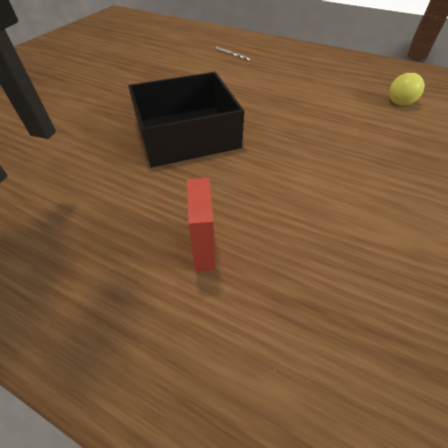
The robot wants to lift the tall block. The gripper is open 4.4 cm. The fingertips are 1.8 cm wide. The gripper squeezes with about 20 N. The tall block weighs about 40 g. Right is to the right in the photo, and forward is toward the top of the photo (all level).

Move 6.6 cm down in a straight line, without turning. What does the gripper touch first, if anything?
Nothing
